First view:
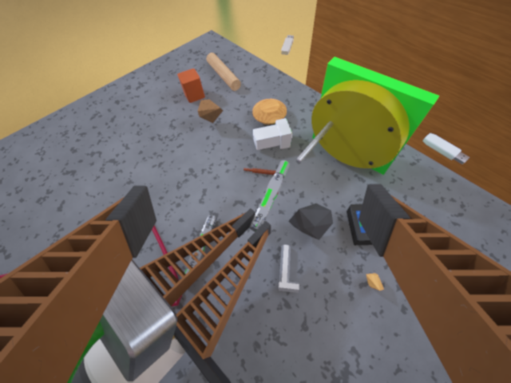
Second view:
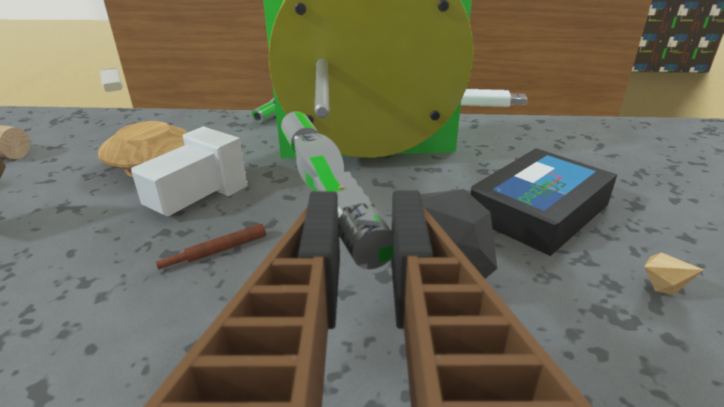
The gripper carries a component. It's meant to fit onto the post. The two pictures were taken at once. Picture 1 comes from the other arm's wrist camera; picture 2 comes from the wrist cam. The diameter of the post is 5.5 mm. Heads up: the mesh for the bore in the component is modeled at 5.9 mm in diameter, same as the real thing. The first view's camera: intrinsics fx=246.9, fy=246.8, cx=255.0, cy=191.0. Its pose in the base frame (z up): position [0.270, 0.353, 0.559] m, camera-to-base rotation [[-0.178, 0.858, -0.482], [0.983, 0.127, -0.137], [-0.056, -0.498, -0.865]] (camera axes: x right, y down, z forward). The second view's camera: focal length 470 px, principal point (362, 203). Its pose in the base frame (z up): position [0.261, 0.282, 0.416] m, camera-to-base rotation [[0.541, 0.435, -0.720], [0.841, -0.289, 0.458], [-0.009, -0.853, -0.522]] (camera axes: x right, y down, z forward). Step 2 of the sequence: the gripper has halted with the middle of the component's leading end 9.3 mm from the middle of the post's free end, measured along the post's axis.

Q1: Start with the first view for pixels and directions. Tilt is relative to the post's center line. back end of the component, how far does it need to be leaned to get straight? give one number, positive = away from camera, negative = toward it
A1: +6°
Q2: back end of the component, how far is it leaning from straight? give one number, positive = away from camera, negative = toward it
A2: -6°
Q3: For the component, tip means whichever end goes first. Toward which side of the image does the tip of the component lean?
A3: Left
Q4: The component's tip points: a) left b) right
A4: a
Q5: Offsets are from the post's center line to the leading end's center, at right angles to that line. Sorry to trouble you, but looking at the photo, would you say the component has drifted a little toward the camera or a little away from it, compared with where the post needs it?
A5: away
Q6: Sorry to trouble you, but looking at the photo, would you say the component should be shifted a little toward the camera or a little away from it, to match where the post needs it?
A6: toward
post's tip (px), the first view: (298, 161)
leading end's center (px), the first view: (285, 163)
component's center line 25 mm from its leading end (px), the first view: (276, 182)
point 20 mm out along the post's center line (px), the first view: (286, 174)
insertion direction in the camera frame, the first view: [0.63, -0.69, 0.36]
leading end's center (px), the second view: (295, 125)
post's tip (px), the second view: (322, 111)
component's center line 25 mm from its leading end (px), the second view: (313, 153)
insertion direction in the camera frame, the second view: [-0.07, -0.52, 0.85]
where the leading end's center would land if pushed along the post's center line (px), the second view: (296, 115)
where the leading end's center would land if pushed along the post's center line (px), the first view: (290, 157)
